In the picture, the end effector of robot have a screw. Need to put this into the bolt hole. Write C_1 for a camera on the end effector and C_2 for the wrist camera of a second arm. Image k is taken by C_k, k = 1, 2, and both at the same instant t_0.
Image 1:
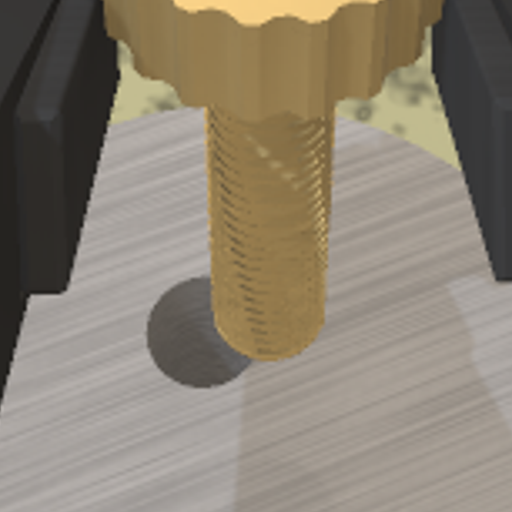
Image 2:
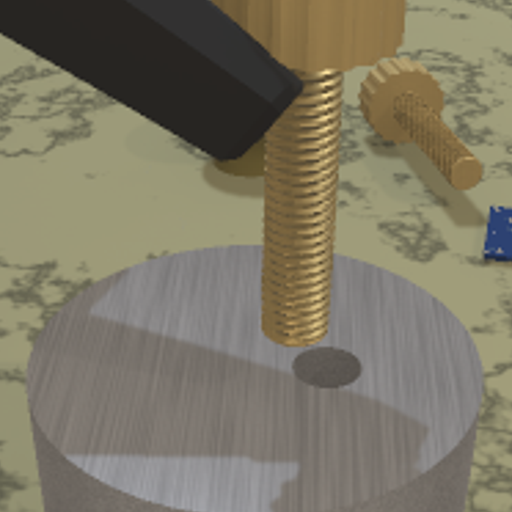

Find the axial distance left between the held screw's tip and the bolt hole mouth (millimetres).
10.0 mm
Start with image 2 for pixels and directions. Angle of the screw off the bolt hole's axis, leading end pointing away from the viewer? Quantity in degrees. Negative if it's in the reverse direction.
2
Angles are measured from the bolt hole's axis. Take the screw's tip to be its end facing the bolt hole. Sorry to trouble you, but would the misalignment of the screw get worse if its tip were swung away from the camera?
Yes
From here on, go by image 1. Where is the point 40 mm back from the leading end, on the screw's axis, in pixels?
[270, 20]
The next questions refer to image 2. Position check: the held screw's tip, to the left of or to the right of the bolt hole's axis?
left
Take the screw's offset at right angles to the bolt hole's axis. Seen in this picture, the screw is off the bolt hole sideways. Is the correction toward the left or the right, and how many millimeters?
Toward the right, 5.0 mm
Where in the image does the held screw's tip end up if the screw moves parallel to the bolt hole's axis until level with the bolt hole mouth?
[293, 384]
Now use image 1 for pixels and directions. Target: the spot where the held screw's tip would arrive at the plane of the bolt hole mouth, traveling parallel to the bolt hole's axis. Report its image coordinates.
[270, 363]
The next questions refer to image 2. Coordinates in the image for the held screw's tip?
[294, 328]
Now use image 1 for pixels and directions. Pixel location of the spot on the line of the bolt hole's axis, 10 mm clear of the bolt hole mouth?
[199, 276]
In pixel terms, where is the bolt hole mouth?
[204, 330]
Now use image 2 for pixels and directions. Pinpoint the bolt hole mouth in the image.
[327, 367]
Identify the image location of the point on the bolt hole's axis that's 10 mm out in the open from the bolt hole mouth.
[329, 312]
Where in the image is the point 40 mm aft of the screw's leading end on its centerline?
[305, 72]
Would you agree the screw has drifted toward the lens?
Yes
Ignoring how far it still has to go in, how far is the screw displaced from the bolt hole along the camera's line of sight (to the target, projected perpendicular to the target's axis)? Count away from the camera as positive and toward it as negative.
-4.6 mm
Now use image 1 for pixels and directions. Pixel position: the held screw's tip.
[268, 309]
